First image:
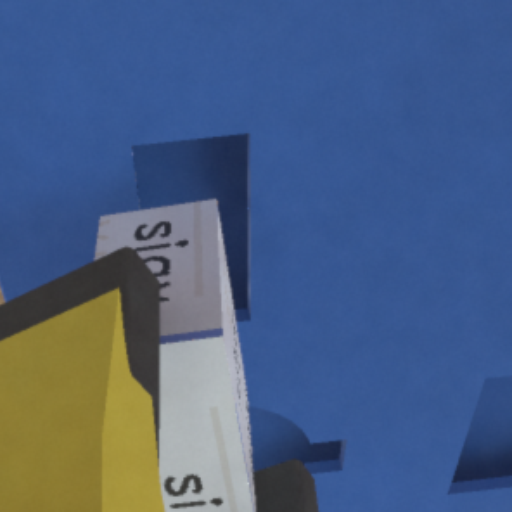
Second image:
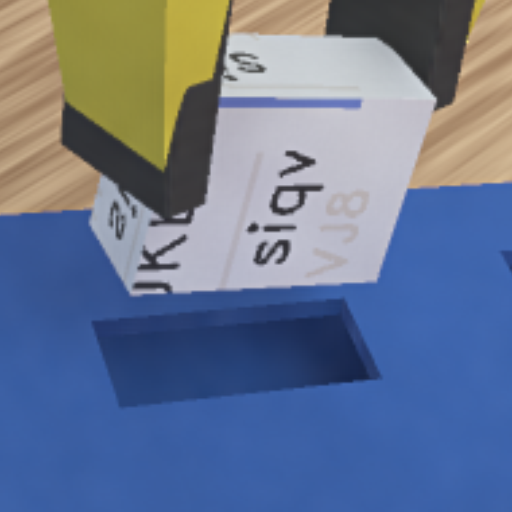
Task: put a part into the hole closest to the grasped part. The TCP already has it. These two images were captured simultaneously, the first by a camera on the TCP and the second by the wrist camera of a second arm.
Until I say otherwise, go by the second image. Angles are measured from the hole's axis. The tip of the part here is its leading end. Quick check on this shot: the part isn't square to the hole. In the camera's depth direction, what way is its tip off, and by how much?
Toward the camera, 7°
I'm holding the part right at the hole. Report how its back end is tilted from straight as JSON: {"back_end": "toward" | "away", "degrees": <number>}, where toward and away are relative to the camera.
{"back_end": "away", "degrees": 7}
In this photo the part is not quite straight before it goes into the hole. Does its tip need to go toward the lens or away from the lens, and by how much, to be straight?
Away from the lens, 7°
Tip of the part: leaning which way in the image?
Left
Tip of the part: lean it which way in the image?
Right
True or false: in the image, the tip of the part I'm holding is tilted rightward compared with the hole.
False
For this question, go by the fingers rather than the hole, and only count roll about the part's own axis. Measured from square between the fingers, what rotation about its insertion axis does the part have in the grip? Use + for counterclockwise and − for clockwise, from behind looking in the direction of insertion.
-20°
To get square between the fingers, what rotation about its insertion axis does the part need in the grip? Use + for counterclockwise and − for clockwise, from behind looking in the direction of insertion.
20°
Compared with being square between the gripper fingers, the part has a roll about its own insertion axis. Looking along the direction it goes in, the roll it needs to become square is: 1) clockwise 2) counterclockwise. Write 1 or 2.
2
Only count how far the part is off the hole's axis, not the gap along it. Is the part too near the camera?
No
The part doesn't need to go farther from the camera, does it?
No, it doesn't.
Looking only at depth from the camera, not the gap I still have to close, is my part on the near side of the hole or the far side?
It's on the far side.
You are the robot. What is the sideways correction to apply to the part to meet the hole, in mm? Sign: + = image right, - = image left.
+2.5 mm
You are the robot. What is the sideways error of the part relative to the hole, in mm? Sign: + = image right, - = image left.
-2.5 mm
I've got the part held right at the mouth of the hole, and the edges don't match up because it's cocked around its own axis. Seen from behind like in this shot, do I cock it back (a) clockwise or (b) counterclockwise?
a
